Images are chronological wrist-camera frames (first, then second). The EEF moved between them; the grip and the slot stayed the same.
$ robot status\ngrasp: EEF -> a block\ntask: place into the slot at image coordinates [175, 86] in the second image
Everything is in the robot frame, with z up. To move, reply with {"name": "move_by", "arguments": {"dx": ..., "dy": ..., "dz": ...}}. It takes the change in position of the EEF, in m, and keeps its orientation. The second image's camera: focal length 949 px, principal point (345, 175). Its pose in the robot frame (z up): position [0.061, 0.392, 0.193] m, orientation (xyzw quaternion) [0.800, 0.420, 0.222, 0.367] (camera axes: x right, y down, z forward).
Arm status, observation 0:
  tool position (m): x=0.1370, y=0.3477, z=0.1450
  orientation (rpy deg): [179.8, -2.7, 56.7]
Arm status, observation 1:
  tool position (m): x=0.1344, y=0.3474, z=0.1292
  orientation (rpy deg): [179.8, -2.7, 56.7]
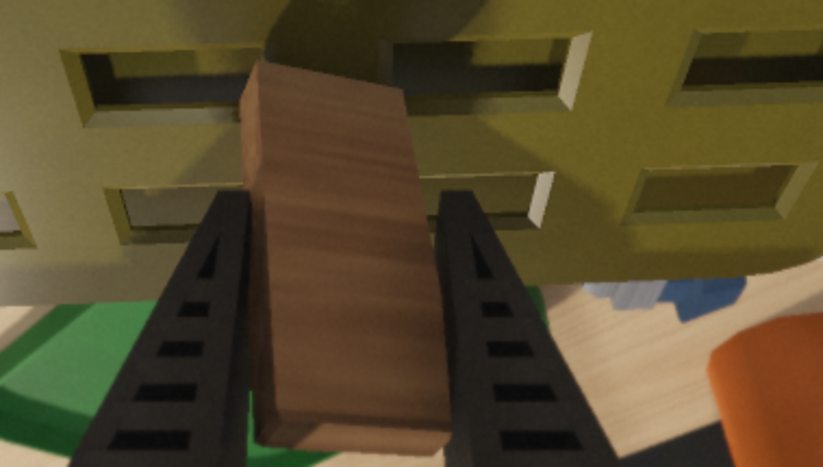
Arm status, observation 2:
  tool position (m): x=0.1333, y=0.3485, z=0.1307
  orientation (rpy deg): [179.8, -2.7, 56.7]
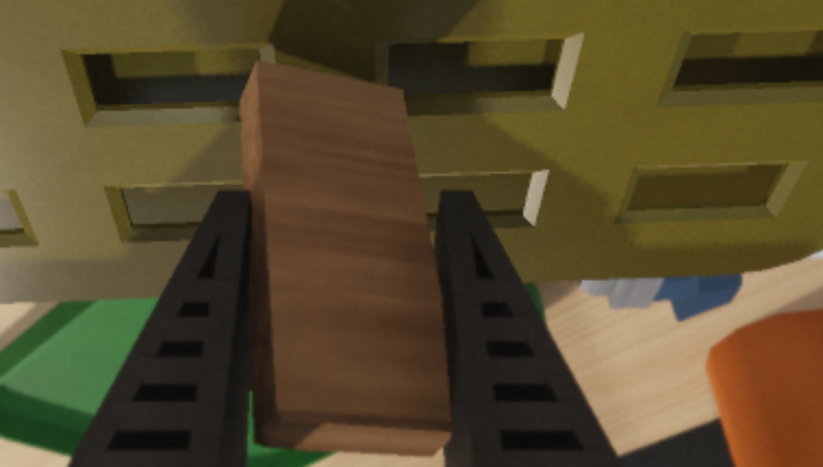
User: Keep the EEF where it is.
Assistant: {"name": "move_by", "arguments": {"dx": 0.0000, "dy": 0.0000, "dz": 0.0000}}
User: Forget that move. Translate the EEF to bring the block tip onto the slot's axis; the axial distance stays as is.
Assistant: {"name": "move_by", "arguments": {"dx": -0.0096, "dy": -0.0156, "dz": 0.0000}}
